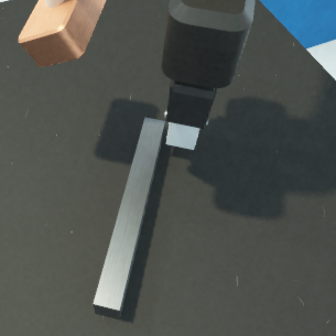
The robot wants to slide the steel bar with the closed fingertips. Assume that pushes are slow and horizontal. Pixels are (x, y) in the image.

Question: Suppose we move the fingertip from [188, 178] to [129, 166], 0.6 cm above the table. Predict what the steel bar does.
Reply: It slides, and turns counterclockwise by about 25° (seen from above).

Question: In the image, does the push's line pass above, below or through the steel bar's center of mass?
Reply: Above it
